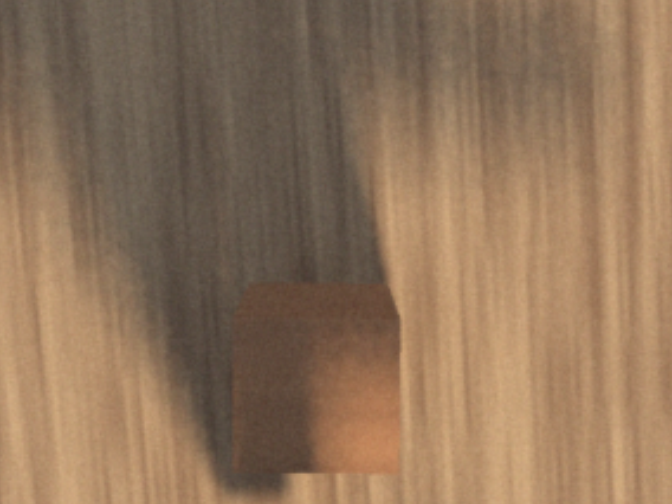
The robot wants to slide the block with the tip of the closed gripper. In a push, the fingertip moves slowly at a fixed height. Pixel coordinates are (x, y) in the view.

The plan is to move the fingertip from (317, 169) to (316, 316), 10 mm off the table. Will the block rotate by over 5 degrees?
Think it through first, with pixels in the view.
In the view, it goes mostly down.
The center of mass is at (317, 369).
The push's line passes through the center of mass.
Pushing down, through the center of mass, slides it with almost no turn.
Answer: No
